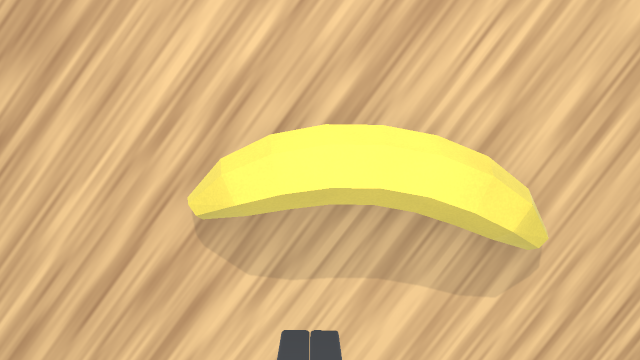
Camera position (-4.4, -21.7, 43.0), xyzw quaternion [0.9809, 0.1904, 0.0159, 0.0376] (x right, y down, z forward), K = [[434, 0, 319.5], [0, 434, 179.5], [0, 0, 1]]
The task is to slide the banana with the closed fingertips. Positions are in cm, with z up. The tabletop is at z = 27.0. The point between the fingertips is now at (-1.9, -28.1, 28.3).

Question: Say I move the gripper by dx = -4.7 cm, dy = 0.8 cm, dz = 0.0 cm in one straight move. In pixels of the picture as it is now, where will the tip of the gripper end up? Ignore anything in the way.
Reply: (192, 270)

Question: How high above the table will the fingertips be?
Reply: 1.3 cm

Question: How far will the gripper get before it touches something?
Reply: All the way

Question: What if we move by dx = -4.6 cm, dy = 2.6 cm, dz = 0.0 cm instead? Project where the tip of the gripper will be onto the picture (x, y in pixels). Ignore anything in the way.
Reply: (214, 224)
